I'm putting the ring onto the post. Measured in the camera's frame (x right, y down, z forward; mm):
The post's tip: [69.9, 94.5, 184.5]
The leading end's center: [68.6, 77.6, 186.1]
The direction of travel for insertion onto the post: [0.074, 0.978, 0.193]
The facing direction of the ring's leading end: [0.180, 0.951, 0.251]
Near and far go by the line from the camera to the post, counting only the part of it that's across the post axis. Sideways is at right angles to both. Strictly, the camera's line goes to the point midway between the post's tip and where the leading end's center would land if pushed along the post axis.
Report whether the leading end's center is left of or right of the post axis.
left
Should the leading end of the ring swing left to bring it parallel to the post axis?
yes
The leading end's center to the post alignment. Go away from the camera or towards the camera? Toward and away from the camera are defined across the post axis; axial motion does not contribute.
towards
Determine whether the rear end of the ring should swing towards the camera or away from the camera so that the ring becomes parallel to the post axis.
away
